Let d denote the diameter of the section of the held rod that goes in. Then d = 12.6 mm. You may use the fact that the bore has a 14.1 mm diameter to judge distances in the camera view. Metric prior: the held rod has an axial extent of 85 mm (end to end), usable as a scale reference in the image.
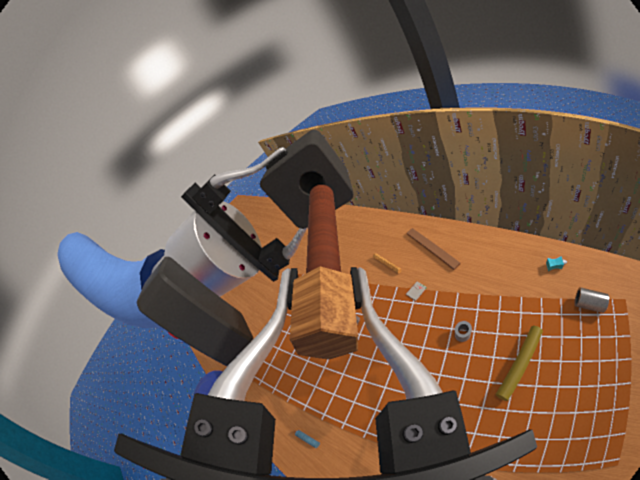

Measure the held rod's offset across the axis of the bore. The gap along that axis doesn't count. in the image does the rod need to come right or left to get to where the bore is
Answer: left
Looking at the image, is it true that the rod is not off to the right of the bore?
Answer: No
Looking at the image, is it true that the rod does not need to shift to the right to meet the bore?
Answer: Yes
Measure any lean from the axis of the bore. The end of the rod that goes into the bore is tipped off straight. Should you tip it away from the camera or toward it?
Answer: away
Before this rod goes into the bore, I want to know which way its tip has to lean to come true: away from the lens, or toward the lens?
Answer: Away from the lens
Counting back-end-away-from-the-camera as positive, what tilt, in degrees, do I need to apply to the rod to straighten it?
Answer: -4 degrees
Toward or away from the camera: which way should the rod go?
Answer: Toward the camera
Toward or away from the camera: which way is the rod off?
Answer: Away from the camera
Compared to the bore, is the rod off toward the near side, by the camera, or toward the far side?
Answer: Toward the far side, 2.3 mm.
